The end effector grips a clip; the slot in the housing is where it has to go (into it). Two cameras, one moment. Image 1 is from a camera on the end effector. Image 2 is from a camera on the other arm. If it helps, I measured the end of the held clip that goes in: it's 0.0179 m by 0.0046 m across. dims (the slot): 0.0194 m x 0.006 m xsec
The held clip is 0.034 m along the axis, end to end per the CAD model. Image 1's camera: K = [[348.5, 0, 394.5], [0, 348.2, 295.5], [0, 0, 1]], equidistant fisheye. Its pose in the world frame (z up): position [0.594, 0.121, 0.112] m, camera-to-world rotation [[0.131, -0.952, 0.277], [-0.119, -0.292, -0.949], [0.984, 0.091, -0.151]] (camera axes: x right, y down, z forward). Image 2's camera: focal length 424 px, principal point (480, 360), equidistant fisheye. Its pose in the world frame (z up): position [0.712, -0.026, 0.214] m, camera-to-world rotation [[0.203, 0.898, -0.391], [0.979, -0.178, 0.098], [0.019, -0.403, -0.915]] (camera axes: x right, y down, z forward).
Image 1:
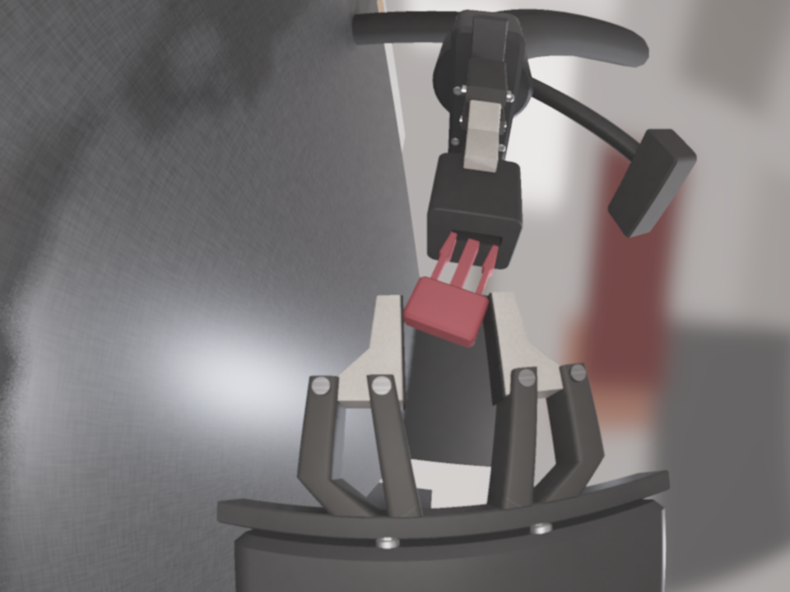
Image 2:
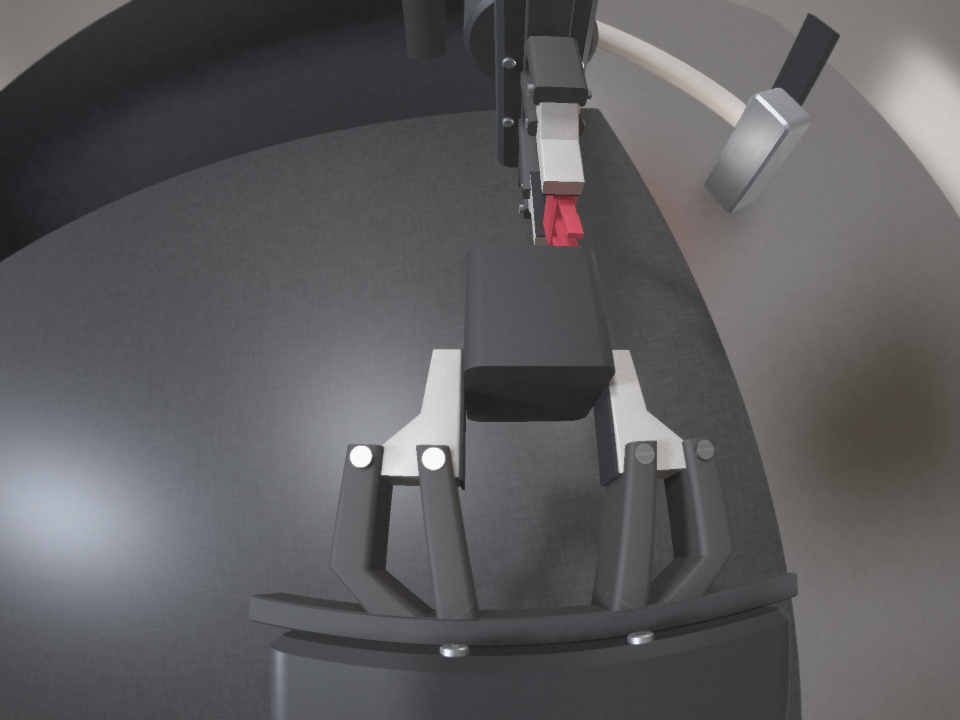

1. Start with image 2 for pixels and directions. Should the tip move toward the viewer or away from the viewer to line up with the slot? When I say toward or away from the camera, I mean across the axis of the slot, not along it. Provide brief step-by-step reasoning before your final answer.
Image 2: tip at (571, 256), slot at (537, 283)
Image 1: tip at (473, 243), slot at (476, 238)
Let g be the gap along the axis, d the offset away from image 2's camera, and s the offset to the right in image 2
s ≈ 10.3 mm
In image 2 it looks 7.1 mm out along the axis: 0.8 g - 0.6 d + 0.03 s = 7.1
In image 1 it looks -0.7 mm across the axis (right is positive): -0.96 d + 0.28 s = -0.7
Solving: g = 11.3 mm, d = 3.7 mm
Answer: toward
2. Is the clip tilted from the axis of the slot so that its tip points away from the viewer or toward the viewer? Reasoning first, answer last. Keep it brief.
Tip at (571, 256)
30 mm back along its center line: (557, 205)
If it were straight, that would be at (559, 189)
The difference has a component of 14.1 px away from the viewer
At about 2.16 px/mm, that's 14.1 / 2.16 = 6.5 mm
Its tail end leans asin(6.5 / 30) = 13° that way, so its tip points toward the viewer
Answer: toward
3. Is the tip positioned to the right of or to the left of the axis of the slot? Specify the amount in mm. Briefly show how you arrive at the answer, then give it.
Tip at (571, 256), slot at (537, 283)
Gap along the axis ≈ 11.3 mm
Pushed straight in, it lands at (576, 287)
Its miss has a component of 37.8 px to the right
Scale that way ≈ 3.67 px/mm
Offset = 37.8 / 3.67 = 10.3 mm
Answer: right, 10.3 mm
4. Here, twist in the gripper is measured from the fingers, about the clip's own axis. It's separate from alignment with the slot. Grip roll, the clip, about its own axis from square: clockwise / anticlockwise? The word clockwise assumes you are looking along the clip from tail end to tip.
anticlockwise
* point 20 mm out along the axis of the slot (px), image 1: (471, 283)
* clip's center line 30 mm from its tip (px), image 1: (441, 320)
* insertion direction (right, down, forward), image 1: [0.20, -0.87, 0.46]
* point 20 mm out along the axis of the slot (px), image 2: (532, 230)
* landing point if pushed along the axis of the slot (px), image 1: (476, 218)
